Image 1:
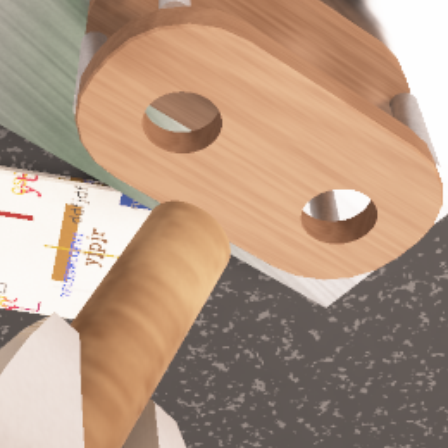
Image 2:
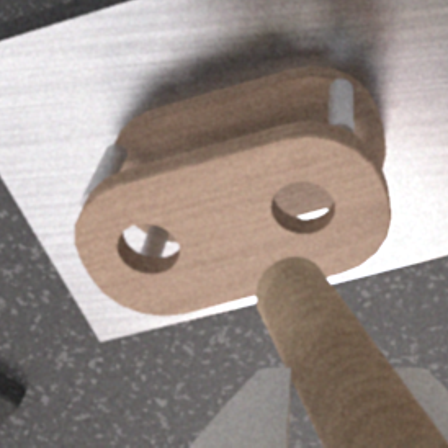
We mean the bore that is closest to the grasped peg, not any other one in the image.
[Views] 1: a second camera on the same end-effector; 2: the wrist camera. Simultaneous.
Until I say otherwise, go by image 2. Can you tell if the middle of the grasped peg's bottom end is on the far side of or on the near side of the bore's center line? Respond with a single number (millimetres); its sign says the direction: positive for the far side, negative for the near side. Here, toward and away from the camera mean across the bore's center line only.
0.1

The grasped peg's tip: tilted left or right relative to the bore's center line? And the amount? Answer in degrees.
Left, 16°

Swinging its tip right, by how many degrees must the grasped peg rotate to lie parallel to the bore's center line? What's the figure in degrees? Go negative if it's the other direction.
16

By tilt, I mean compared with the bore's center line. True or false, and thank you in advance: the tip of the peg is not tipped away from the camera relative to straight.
False

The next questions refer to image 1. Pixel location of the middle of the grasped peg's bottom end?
x=188, y=238

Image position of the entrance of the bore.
x=182, y=123

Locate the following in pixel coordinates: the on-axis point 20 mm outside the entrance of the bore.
x=184, y=216

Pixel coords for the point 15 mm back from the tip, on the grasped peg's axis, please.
x=139, y=313

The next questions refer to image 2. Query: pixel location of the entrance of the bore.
x=303, y=208

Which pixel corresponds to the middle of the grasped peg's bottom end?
x=291, y=292

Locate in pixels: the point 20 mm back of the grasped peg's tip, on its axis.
x=324, y=346

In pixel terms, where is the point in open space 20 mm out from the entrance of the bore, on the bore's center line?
x=297, y=278

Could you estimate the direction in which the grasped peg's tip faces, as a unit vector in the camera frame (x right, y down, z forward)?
[-0.30, -0.12, 0.95]

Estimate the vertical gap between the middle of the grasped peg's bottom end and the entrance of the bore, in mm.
23.4 mm

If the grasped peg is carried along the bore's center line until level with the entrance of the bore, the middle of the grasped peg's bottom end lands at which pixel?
x=298, y=208

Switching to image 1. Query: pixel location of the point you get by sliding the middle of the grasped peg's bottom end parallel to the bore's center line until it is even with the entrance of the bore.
x=185, y=126

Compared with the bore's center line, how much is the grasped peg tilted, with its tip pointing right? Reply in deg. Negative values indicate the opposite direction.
24

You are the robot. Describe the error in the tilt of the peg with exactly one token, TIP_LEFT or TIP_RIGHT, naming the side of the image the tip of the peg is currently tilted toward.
TIP_RIGHT

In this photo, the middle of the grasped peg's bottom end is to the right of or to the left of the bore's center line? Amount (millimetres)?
Right, 0.5 mm

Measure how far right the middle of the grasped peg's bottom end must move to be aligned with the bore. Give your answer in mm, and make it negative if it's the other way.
-0.5
